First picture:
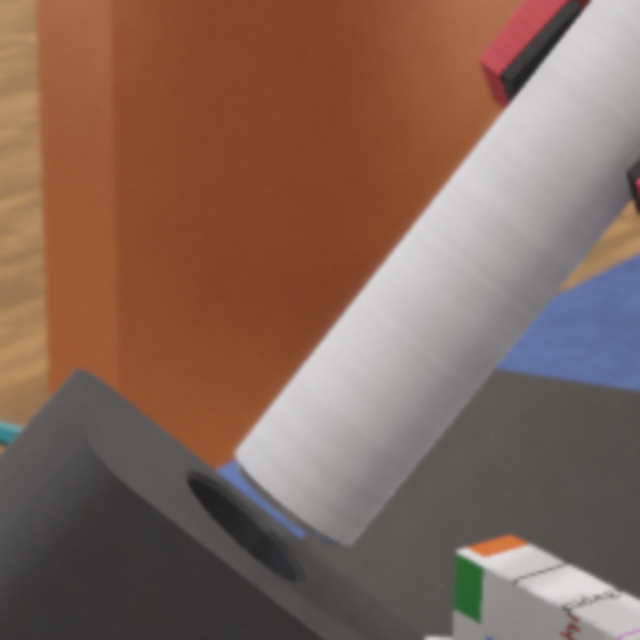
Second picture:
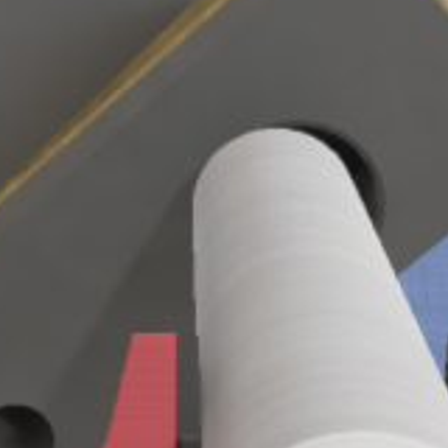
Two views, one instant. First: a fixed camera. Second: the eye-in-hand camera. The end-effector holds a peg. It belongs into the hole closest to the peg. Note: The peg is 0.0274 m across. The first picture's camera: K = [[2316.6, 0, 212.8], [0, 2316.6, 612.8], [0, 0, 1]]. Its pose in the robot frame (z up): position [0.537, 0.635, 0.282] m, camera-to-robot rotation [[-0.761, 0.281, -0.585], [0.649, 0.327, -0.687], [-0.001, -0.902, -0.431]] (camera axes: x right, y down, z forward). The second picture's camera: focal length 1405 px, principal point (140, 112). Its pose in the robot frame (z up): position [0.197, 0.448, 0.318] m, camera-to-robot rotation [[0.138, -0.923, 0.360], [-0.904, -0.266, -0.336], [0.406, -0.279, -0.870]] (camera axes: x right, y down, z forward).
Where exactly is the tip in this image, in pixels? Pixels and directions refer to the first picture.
(287, 506)

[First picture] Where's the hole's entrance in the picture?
(246, 526)

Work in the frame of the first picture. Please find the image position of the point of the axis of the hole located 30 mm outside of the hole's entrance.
(355, 410)

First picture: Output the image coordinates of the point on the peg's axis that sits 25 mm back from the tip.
(372, 400)

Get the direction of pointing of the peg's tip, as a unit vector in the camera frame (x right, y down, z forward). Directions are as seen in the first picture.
[-0.61, 0.76, 0.22]

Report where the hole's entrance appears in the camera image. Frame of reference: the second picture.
(297, 205)

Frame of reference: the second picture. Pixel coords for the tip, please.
(273, 204)

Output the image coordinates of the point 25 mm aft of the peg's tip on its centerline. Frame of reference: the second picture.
(283, 250)

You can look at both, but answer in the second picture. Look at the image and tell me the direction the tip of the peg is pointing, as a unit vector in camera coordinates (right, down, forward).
[0.03, -0.21, 0.98]

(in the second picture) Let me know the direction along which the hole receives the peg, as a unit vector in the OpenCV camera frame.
[0.11, -0.21, 0.97]

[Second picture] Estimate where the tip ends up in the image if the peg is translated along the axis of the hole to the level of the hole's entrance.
(274, 190)

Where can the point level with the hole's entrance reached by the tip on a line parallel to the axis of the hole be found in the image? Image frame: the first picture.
(254, 540)

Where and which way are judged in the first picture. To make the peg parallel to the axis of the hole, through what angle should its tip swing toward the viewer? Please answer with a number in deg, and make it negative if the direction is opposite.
-1.9

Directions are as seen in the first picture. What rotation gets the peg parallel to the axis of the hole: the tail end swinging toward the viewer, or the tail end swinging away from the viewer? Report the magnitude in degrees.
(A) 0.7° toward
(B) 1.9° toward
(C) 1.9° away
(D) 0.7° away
B

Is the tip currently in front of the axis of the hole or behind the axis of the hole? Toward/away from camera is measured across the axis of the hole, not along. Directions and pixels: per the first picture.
in front

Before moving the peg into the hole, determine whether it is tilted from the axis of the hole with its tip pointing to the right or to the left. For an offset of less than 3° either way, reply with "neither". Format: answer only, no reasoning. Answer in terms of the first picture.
right

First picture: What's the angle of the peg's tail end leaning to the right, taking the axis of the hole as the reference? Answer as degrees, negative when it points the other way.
-4.5

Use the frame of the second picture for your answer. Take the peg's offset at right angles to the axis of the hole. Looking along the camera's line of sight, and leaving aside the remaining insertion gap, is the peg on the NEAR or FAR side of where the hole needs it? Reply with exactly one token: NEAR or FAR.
NEAR

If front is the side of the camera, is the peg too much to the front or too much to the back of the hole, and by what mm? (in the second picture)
Too much to the front, 2.4 mm.
